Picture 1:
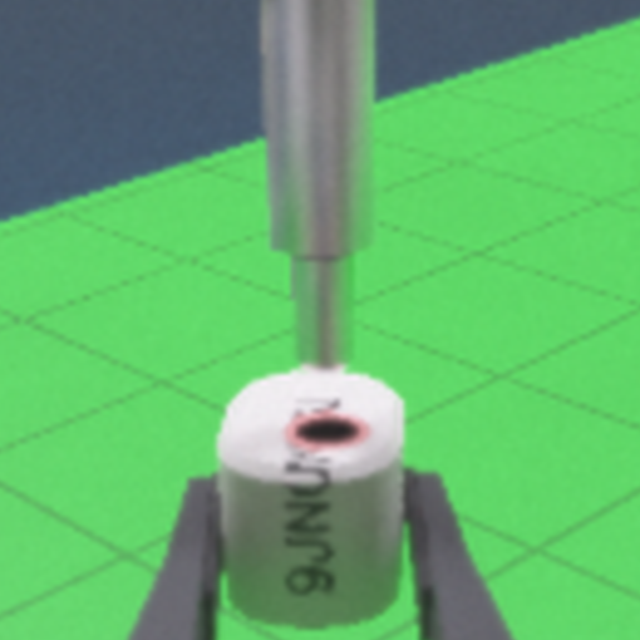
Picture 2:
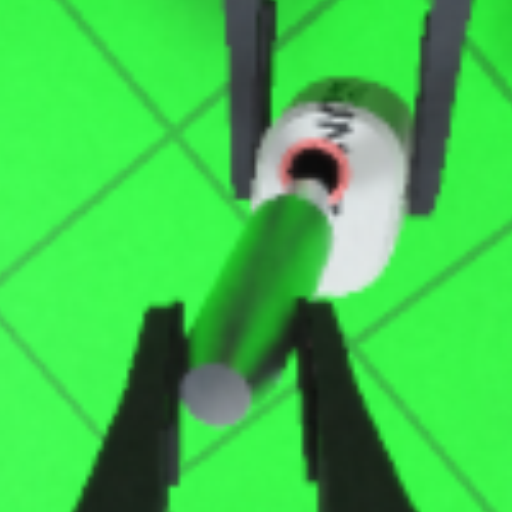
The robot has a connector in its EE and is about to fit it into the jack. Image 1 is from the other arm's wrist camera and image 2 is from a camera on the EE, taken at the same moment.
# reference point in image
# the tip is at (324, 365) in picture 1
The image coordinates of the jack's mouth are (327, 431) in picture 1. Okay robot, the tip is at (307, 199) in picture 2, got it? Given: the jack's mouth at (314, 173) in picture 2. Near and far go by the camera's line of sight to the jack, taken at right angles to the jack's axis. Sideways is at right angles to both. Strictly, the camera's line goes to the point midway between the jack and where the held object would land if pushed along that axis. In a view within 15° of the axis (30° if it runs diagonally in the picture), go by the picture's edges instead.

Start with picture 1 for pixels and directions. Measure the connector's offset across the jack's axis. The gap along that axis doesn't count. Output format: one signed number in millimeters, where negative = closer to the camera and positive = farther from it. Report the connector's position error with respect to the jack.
1

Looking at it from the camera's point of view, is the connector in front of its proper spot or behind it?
behind

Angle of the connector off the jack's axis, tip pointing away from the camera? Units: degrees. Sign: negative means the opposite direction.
-6

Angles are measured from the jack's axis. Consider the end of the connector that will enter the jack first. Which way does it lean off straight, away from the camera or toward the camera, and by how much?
Toward the camera, 6°

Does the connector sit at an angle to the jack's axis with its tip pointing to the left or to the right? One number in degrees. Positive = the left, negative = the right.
0

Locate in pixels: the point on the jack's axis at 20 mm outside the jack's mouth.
(322, 215)

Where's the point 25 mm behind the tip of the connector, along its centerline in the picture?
(318, 77)

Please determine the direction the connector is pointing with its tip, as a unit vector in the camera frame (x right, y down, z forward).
[0.04, 0.92, 0.40]

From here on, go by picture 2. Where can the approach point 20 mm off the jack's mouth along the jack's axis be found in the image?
(284, 221)

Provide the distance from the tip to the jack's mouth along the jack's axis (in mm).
6 mm

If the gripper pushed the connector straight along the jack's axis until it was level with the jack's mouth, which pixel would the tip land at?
(314, 186)

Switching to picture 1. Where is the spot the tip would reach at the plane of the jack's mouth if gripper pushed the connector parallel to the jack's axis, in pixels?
(325, 424)

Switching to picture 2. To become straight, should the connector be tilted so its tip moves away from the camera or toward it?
It should be tilted so its tip moves away from the camera.

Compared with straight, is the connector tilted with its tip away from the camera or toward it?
It's tilted with its tip toward the camera.
